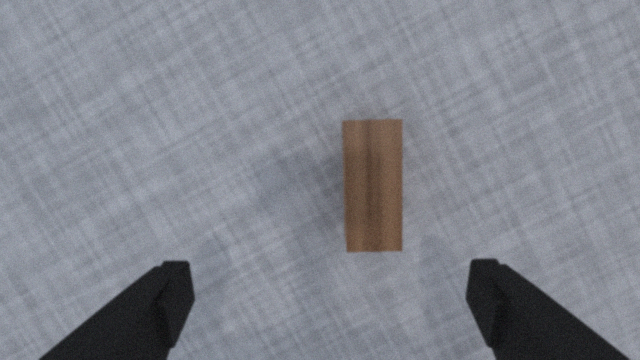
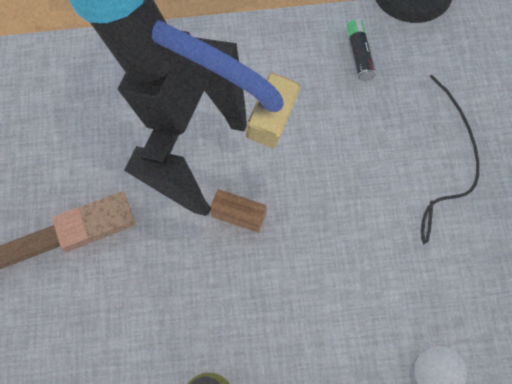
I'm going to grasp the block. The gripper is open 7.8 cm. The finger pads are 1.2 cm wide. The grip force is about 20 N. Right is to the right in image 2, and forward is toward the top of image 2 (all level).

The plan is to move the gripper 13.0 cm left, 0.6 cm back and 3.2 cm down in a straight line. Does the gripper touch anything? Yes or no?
No
